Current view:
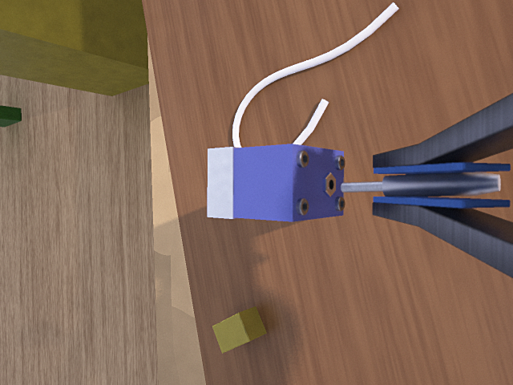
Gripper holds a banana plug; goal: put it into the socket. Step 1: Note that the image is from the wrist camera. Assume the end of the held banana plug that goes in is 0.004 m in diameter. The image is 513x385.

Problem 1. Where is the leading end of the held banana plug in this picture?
(342, 187)
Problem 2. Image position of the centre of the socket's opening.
(331, 184)
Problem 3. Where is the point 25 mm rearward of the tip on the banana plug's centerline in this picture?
(405, 185)
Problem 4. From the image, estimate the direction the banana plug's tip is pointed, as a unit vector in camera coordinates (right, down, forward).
[-0.77, 0.03, 0.64]
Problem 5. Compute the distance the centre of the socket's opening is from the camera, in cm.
17.2 cm
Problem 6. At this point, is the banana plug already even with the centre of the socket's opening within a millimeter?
No
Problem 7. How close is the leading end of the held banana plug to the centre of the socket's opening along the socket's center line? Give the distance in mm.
8 mm
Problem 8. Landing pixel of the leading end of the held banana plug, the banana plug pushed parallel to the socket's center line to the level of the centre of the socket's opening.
(323, 187)
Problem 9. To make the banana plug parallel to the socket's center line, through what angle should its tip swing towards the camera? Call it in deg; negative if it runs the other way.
1
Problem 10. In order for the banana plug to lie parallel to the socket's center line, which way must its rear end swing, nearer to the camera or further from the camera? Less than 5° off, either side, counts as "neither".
neither
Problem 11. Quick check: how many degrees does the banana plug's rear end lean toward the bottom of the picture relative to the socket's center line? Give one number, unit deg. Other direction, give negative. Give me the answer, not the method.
-2
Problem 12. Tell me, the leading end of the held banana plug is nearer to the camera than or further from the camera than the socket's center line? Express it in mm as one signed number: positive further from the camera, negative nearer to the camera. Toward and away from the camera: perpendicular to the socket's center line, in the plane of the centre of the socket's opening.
-6
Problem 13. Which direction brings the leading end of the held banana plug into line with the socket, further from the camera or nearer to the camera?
Further
